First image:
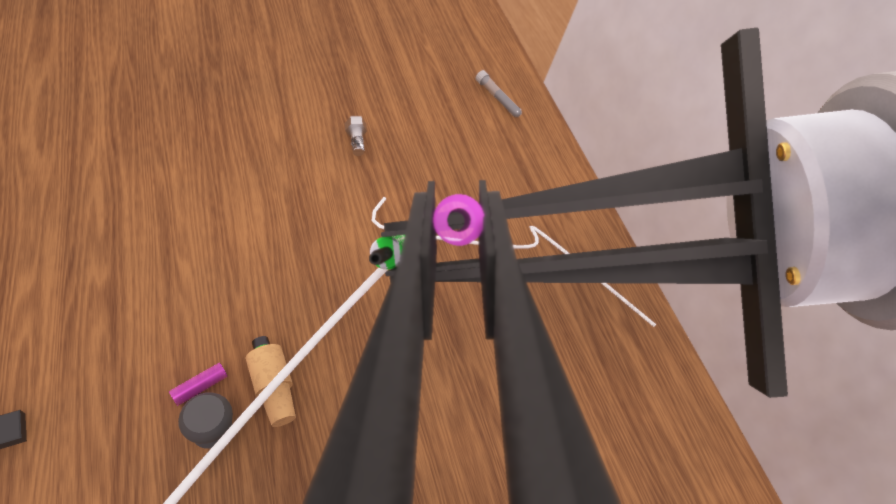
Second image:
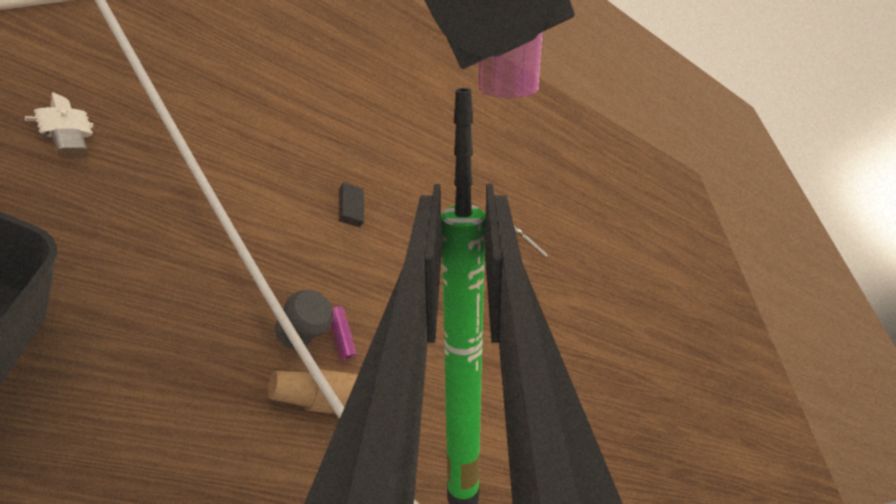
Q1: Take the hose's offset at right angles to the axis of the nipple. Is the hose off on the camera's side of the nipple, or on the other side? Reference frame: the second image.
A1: the camera's side
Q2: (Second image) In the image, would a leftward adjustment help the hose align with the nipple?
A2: Yes
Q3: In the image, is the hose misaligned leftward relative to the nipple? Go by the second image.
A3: No
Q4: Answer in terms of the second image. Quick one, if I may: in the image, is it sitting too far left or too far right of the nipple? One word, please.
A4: right
